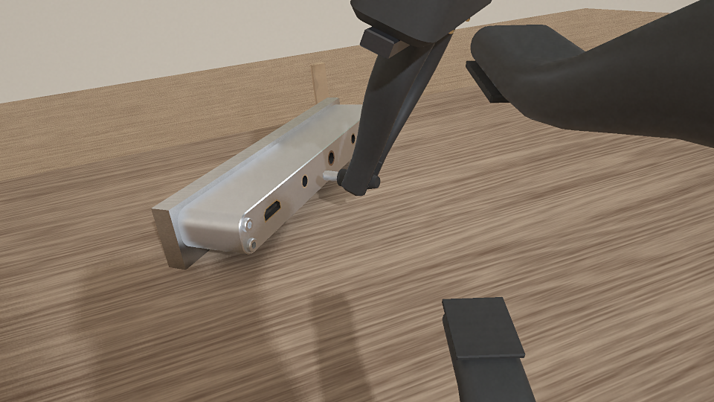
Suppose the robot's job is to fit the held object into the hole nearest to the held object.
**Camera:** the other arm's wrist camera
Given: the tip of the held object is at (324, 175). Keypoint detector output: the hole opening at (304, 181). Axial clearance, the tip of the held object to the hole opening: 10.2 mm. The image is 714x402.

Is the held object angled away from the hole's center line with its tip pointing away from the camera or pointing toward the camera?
Away

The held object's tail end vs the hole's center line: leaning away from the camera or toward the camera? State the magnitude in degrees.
Toward, 8°

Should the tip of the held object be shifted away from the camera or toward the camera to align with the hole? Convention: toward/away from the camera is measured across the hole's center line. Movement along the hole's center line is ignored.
Toward

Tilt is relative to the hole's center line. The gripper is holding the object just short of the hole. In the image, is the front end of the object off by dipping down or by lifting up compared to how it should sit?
up

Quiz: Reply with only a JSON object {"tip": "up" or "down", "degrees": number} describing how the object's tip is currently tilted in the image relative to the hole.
{"tip": "up", "degrees": 3}
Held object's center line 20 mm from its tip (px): (355, 179)
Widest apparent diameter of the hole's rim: 11 px
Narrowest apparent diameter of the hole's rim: 5 px
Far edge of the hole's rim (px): (307, 181)
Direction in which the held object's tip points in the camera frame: [-0.86, -0.14, 0.49]
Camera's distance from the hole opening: 28.0 cm
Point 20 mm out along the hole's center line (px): (337, 183)
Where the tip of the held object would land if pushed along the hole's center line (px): (308, 174)
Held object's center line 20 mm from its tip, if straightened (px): (358, 177)
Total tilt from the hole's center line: 8°
